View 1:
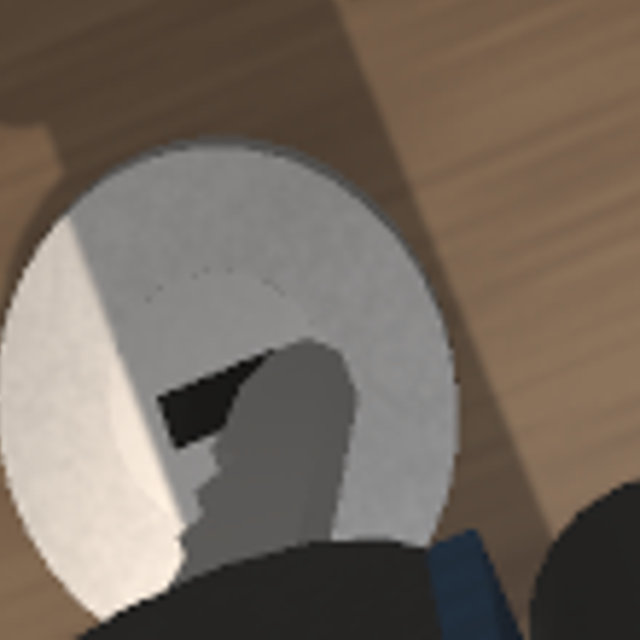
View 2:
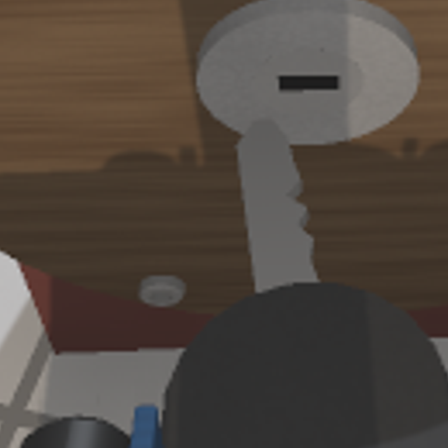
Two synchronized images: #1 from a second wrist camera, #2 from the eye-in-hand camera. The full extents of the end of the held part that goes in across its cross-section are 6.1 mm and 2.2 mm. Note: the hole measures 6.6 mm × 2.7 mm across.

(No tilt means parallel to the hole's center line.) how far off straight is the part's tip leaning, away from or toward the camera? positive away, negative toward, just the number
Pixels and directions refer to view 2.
+5°

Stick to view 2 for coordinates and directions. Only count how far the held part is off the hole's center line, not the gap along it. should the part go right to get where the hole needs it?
yes

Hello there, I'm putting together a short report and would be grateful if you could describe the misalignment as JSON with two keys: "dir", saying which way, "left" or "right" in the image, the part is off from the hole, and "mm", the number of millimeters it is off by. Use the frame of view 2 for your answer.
{"dir": "left", "mm": 5}

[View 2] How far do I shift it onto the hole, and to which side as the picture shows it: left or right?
5 mm to the right

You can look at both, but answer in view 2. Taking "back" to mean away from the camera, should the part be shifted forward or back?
forward

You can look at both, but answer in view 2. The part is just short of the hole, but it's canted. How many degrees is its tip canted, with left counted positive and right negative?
+7°
